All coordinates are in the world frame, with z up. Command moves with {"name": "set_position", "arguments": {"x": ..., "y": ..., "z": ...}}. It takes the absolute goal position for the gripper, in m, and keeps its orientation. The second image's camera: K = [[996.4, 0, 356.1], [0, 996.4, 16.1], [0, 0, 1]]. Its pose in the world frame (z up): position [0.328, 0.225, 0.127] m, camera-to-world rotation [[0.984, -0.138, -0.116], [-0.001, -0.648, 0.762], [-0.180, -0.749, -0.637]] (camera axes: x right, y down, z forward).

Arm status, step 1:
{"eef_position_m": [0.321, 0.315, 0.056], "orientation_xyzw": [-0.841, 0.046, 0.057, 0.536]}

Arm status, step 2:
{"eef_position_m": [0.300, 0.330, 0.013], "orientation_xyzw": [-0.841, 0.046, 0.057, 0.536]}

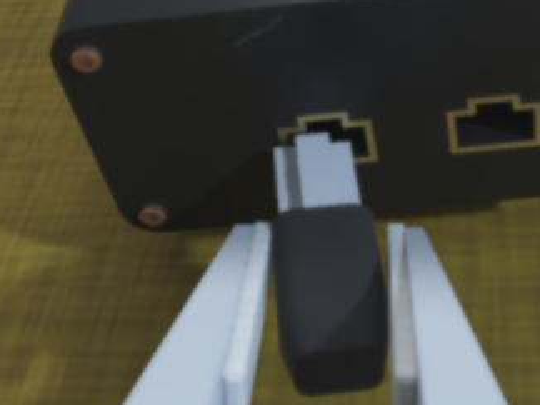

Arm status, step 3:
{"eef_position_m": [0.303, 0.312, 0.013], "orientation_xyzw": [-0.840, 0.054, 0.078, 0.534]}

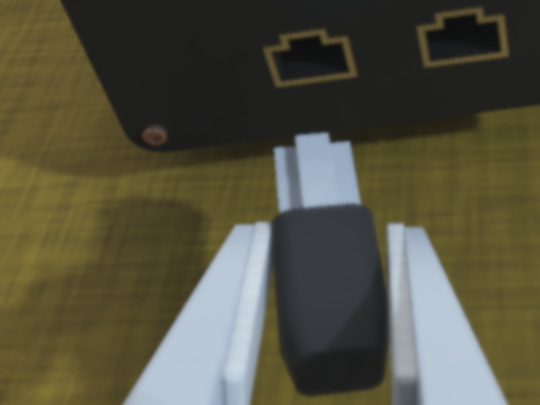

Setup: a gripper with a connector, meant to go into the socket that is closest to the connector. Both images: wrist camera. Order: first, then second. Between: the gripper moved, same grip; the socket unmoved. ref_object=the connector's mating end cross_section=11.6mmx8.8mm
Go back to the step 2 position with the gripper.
{"name": "set_position", "arguments": {"x": 0.300, "y": 0.330, "z": 0.013}}
